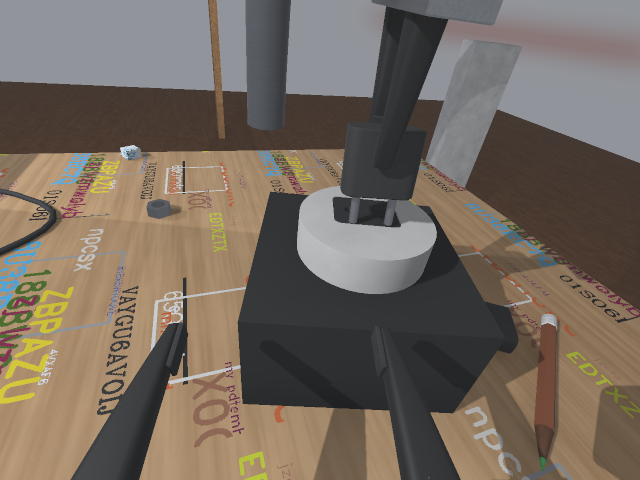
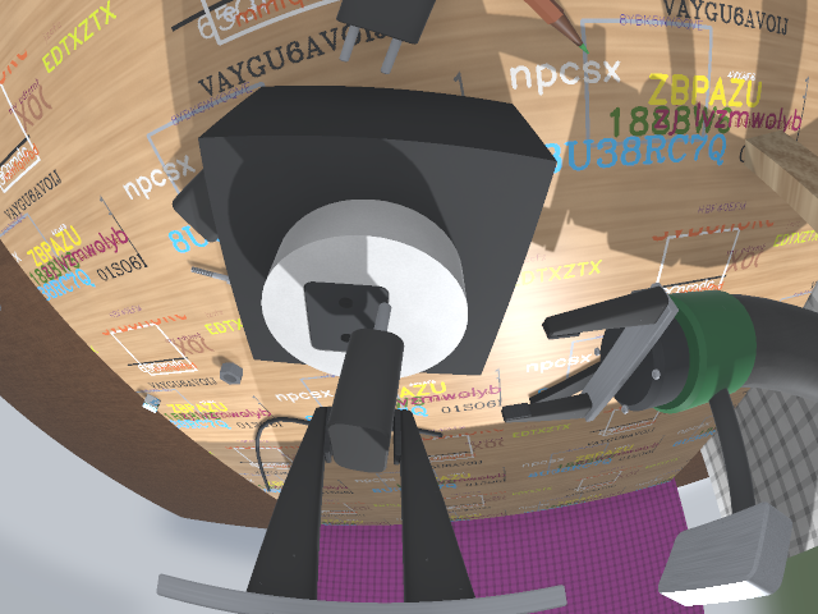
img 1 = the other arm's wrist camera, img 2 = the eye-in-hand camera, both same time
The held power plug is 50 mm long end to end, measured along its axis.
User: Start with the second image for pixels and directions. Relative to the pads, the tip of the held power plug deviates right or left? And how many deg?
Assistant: 8° right
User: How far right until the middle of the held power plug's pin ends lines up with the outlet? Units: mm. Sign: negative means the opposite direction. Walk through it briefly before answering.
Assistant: Tip at x=384, y=323, outlet at x=346, y=321
Gap along the axis ≈ 0.6 mm
Pushed straight in, it lands at x=384, y=322
Its miss has a component of 37.7 px right
Scale that way ≈ 2.74 px/mm
Offset = 37.7 / 2.74 = 13.8 mm
Answer: -13.8
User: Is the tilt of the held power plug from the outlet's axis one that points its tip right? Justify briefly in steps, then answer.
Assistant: Tip at x=384, y=323
30 mm back along its center line: x=369, y=394
If it were straight, that would be at x=379, y=394
The difference has a component of 9.9 px left
At about 3.17 px/mm, that's 9.9 / 3.17 = 3.1 mm
Its back end leans asin(3.1 / 30) = 6° that way, so its tip points right
Answer: Yes
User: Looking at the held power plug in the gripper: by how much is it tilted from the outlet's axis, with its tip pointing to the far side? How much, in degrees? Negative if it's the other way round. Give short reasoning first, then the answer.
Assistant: Tip at x=384, y=323
30 mm back along its center line: x=369, y=394
If it were straight, that would be at x=379, y=394
The difference has a component of 1.7 px to the far side
At about 1.66 px/mm, that's 1.7 / 1.66 = 1.0 mm
Its back end leans asin(1.0 / 30) = 2° that way, so its tip points to the near side
Answer: -2
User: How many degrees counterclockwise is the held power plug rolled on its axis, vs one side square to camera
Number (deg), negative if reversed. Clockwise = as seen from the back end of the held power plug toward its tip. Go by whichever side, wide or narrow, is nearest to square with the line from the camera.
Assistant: +5
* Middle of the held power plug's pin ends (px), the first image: x=370, y=223
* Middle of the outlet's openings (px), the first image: x=365, y=211
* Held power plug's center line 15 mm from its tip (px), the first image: x=374, y=197
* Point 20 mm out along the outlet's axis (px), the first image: x=372, y=179
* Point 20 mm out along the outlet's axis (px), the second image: x=340, y=365
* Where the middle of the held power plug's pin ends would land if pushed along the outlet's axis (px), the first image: x=369, y=224
